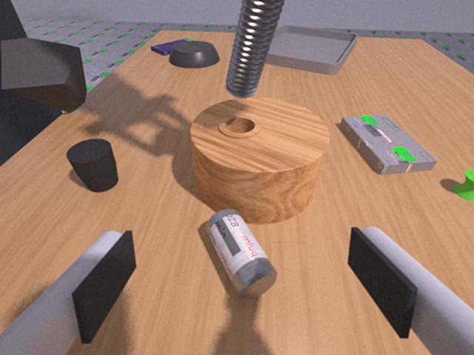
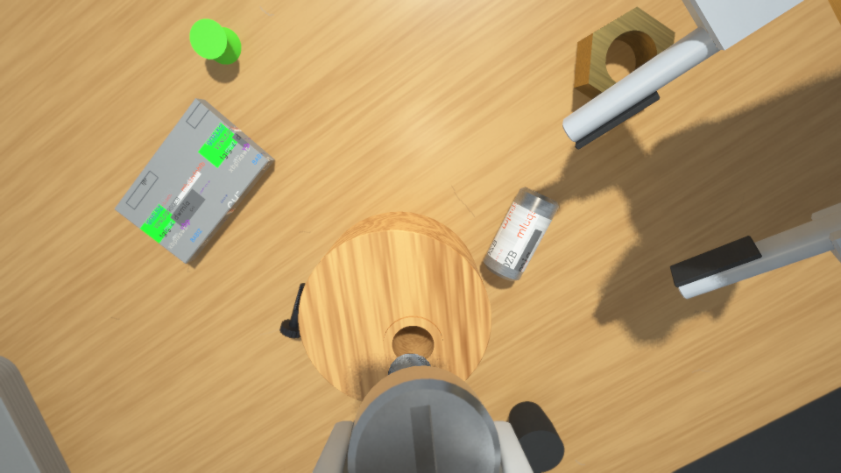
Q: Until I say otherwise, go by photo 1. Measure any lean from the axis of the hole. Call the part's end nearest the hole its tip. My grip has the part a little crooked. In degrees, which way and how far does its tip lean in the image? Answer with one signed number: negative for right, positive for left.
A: 11°

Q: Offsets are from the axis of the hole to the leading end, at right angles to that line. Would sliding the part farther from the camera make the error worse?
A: Yes

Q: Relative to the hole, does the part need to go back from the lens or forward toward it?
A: Forward toward the lens, 1.0 mm.

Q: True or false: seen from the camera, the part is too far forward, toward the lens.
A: False

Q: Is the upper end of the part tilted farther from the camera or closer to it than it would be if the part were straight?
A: closer
